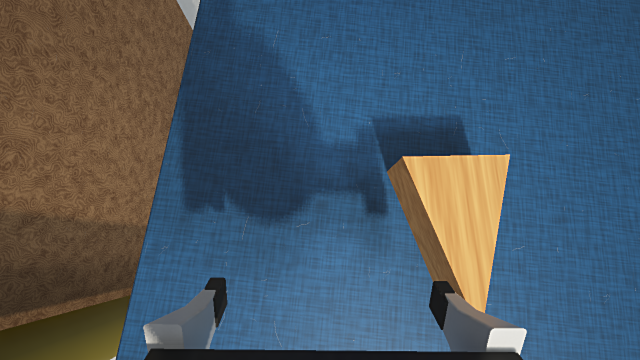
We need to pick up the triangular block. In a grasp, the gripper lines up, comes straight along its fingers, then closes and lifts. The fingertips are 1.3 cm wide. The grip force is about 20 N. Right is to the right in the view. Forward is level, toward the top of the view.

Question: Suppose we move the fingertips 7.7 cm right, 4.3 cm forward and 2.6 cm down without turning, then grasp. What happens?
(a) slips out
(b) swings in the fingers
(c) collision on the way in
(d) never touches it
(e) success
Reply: e

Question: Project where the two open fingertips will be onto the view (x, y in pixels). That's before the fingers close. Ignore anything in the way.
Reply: [366, 211] and [527, 215]

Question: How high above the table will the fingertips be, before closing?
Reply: 2.8 cm

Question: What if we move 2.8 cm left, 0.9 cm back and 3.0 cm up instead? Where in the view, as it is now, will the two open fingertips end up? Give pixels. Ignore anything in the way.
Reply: [132, 325] and [392, 328]

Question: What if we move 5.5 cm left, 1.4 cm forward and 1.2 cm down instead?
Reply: [132, 261] and [321, 264]
